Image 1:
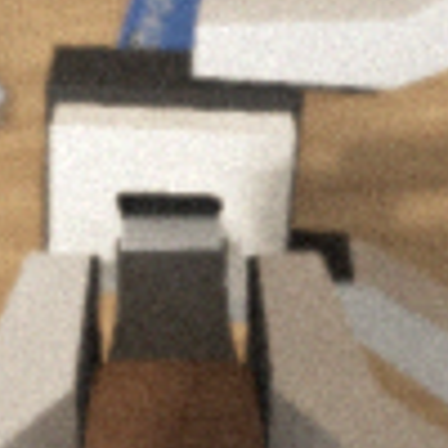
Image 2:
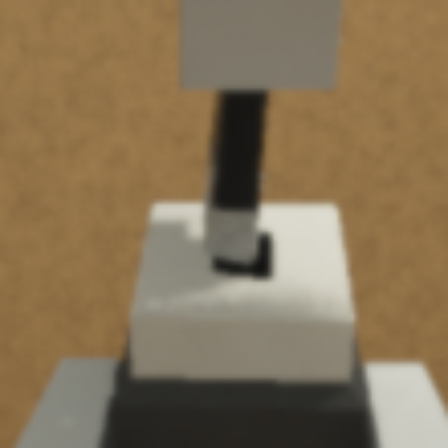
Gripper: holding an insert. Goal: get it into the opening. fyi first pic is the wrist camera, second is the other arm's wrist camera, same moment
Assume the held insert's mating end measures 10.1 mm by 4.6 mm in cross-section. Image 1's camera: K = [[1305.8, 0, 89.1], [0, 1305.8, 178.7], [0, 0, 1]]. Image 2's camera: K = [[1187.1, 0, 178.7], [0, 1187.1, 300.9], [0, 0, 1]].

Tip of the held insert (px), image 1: (170, 237)
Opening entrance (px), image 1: (168, 217)
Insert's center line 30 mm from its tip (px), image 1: (172, 378)
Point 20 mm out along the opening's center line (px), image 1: (167, 314)
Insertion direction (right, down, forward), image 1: [0.06, -0.41, 0.91]
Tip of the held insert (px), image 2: (227, 239)
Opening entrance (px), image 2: (242, 254)
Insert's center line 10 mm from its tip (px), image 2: (236, 137)
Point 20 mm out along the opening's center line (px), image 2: (246, 44)
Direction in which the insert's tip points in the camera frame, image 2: [-0.06, 0.88, 0.47]
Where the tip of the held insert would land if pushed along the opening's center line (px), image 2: (227, 255)
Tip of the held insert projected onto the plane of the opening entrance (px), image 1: (170, 230)
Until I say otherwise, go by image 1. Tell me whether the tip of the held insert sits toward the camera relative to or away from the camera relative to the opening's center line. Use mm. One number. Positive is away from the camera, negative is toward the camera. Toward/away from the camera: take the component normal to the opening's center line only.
1.5
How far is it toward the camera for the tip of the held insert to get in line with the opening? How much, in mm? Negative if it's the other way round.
1.5
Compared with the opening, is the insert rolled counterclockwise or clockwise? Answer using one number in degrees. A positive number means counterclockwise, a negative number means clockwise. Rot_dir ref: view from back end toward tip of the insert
3
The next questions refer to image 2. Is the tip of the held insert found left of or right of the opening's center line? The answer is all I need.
Left
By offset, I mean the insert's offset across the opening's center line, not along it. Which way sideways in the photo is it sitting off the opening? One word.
left
